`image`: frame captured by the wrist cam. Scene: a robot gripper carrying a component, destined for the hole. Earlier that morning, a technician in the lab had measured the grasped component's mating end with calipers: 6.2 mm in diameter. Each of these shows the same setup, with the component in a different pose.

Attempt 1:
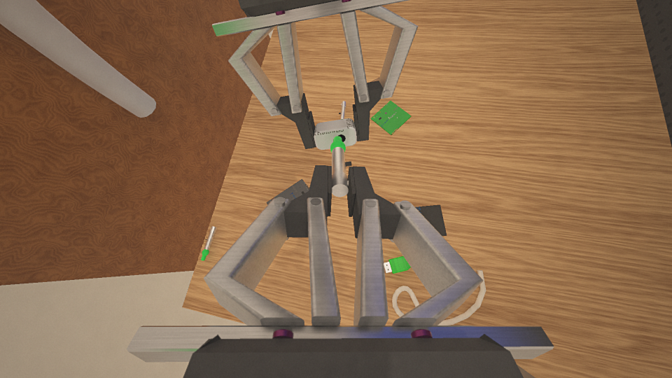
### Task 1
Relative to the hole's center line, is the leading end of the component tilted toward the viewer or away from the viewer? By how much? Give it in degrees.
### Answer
toward, 1°
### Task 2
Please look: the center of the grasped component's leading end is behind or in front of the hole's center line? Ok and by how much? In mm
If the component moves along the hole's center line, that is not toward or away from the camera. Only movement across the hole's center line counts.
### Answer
0 mm
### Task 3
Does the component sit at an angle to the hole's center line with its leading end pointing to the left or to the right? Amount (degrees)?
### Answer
0°
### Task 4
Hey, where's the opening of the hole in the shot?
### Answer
x=341, y=138
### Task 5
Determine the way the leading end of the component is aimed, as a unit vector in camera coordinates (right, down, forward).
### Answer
[-0.02, -0.65, 0.76]

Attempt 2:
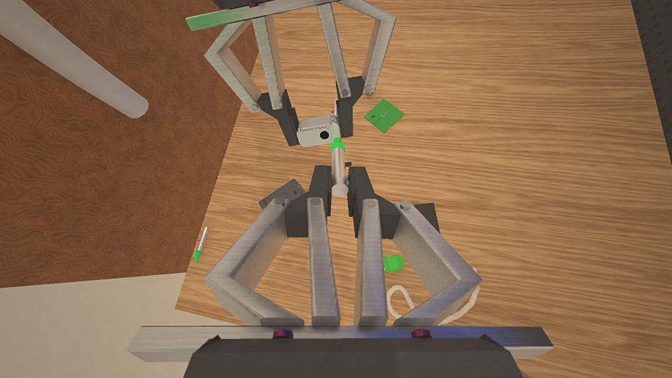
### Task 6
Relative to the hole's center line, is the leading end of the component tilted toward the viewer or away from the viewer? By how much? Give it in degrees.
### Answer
0°
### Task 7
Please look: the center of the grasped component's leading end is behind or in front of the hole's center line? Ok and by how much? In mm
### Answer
behind, 4 mm
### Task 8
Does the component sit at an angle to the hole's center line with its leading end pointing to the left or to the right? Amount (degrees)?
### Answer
0°
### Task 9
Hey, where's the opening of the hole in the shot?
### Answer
x=324, y=135
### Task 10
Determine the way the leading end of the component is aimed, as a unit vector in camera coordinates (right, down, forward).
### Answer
[-0.02, -0.63, 0.77]

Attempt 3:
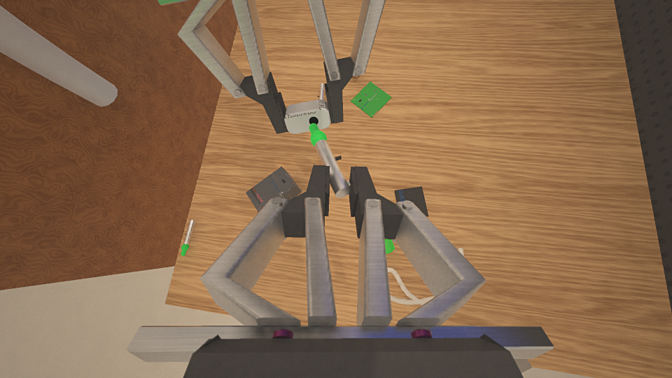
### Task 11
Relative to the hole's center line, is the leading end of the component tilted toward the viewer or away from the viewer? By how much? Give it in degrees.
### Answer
toward, 13°
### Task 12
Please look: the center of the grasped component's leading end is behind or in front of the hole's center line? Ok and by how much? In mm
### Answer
behind, 1 mm
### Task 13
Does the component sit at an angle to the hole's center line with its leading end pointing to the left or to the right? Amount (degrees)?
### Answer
left, 16°
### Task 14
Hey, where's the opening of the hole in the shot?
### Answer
x=313, y=121
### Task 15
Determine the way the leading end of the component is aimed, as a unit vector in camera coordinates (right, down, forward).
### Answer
[-0.35, -0.78, 0.52]
